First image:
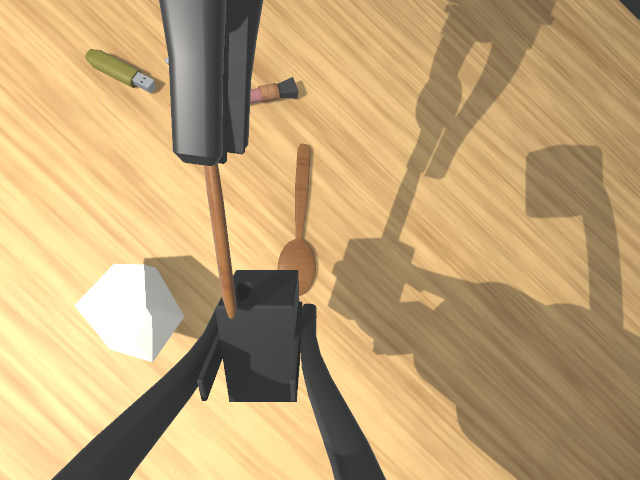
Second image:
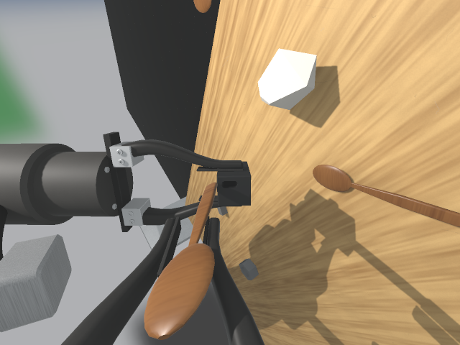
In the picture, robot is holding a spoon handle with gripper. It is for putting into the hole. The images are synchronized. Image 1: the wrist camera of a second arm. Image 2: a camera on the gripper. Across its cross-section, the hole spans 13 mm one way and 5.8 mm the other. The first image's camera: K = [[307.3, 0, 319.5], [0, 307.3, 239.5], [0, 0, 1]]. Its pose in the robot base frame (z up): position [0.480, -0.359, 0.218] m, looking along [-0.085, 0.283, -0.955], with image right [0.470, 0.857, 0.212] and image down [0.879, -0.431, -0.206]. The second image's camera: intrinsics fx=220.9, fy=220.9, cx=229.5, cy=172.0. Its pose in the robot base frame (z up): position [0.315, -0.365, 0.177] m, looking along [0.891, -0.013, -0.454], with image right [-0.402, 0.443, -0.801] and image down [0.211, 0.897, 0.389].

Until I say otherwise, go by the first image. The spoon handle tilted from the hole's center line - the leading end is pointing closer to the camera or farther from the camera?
farther
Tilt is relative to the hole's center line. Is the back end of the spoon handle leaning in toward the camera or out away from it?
toward
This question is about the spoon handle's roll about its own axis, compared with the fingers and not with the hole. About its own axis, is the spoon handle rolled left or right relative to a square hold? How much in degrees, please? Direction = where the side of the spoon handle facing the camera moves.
right, 26°
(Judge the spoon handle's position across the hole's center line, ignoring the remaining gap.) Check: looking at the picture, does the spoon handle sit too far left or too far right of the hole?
Too far left
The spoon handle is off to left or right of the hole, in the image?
Left
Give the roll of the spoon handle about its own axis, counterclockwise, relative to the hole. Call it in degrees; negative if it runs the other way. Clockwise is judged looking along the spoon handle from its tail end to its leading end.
26
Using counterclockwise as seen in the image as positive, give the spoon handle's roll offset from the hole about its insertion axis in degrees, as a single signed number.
26
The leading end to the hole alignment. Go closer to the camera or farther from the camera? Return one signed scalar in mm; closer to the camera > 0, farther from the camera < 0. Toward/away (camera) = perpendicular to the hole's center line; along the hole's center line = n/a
-13
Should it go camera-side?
No.
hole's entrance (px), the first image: (242, 290)
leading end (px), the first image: (230, 312)
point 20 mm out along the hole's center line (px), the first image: (237, 239)
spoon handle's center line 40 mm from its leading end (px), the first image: (214, 191)
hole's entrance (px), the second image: (229, 184)
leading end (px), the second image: (212, 184)
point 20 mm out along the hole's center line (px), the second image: (229, 194)
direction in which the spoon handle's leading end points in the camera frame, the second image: [0.04, -0.32, 0.95]
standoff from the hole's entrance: 0 mm
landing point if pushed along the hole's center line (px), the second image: (212, 184)
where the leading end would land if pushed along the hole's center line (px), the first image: (230, 313)
